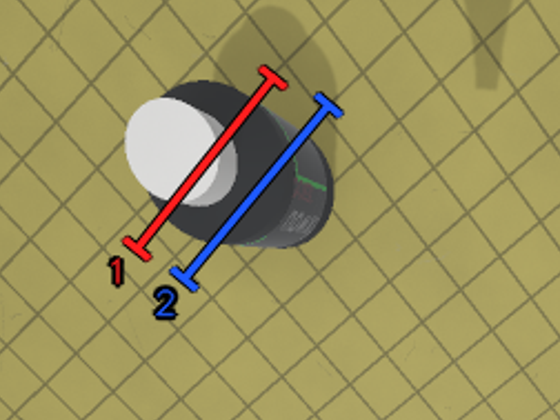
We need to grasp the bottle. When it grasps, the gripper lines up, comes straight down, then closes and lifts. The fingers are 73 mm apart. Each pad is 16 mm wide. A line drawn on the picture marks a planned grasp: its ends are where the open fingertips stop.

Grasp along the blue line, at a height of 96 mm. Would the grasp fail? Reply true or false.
true
